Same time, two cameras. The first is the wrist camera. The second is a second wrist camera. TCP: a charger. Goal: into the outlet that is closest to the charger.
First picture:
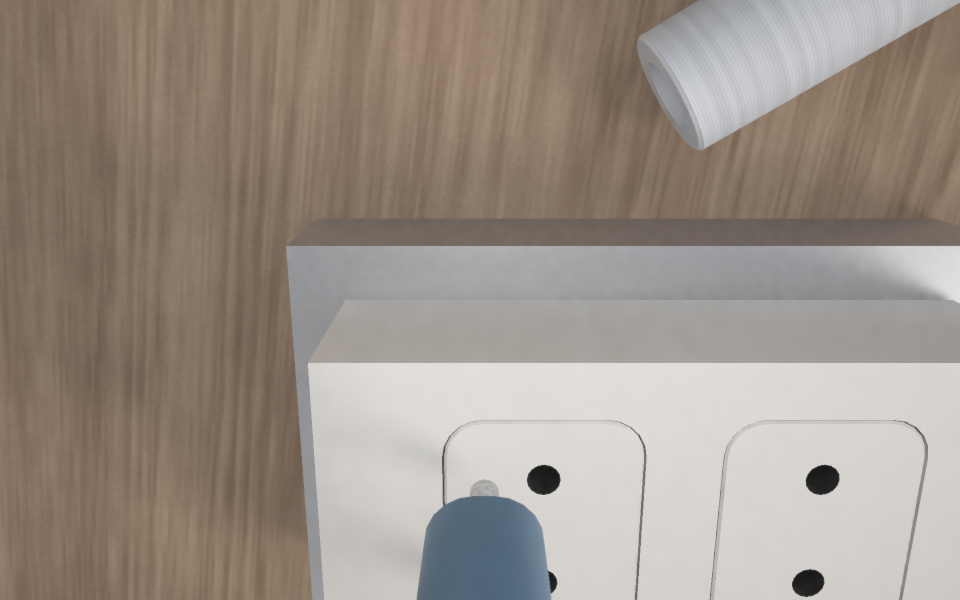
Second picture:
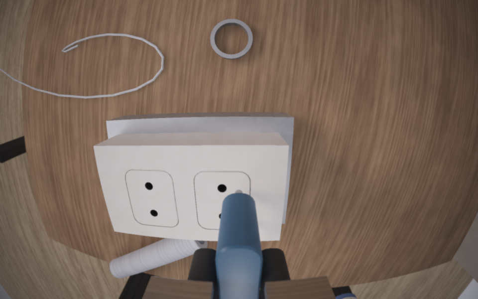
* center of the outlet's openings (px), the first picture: [542, 532]
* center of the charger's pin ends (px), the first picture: [484, 545]
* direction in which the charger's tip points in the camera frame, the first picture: [0.00, -0.27, 0.96]
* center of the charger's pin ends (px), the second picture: [238, 207]
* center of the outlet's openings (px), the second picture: [222, 202]
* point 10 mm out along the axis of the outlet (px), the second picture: [221, 212]
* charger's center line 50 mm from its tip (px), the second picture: [239, 277]
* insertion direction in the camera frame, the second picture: [0.00, -0.28, 0.96]
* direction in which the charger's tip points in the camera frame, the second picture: [0.00, -0.29, 0.96]
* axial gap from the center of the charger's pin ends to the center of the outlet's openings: 4.2 mm
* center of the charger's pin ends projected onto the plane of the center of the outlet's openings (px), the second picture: [238, 203]
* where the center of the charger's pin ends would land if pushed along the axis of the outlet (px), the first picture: [484, 529]

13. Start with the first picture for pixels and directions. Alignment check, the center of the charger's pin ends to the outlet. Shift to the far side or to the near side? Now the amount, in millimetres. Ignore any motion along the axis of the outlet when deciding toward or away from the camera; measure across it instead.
far side, 1.1 mm

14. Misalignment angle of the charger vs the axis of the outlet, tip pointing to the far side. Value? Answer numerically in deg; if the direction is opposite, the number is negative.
0.6
